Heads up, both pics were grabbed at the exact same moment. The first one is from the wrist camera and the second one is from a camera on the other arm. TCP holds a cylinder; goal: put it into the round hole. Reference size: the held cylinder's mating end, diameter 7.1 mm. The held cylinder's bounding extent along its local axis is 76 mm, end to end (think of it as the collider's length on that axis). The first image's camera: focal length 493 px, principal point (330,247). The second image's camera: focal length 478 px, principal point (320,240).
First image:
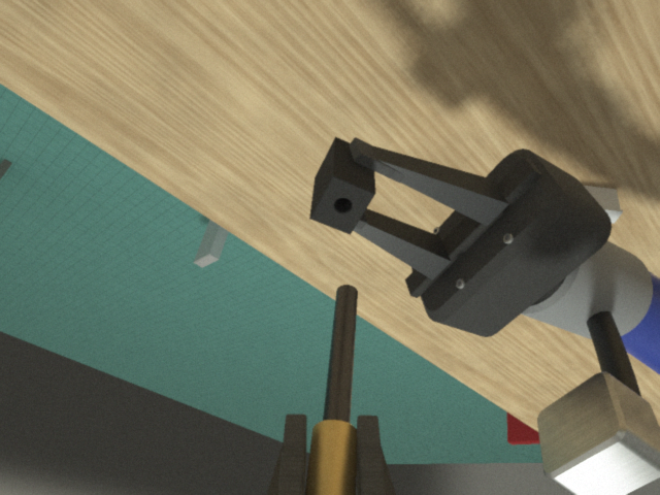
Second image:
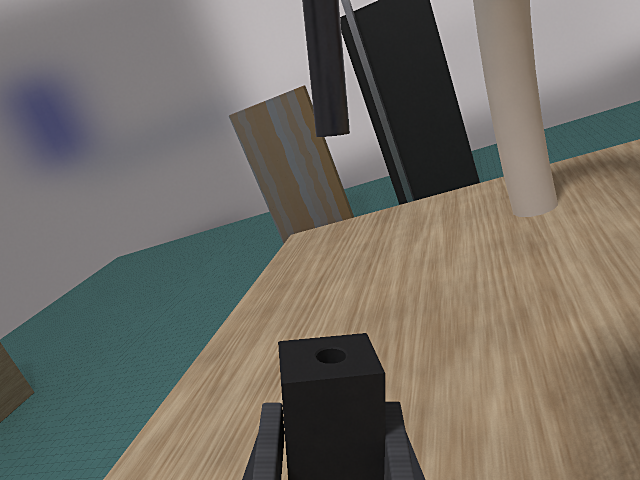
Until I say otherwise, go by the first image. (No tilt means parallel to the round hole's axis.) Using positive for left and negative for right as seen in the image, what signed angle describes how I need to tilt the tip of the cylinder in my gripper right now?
3°
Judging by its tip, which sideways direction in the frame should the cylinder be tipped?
Left
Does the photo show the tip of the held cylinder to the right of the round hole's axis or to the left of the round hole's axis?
right
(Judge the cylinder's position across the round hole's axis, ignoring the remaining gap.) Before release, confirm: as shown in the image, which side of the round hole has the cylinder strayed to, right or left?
Right
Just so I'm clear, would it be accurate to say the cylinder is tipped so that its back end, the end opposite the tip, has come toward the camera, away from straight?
No
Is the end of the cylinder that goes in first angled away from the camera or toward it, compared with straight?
toward
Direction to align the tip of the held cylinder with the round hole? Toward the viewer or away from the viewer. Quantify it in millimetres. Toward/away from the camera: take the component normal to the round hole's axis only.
1.0 mm away
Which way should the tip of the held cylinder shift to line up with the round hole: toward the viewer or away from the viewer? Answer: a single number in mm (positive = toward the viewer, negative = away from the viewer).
-1.0
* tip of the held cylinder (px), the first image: (347,292)
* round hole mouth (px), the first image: (343,205)
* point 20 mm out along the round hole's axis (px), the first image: (342,235)
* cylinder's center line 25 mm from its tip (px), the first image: (341,354)
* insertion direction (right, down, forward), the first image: [0.04, -0.62, 0.78]
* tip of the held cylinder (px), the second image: (332,135)
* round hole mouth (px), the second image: (331,354)
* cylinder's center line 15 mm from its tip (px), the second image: (325,58)
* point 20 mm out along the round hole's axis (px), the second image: (328,277)
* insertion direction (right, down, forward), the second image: [0.04, 0.96, 0.28]
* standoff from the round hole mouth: 52.1 mm
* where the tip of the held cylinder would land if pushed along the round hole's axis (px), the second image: (340,357)
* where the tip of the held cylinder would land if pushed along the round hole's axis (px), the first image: (348,203)
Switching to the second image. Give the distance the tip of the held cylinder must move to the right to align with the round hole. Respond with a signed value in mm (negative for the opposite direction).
-2.1
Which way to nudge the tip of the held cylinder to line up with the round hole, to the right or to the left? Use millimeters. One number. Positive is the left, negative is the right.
2.1
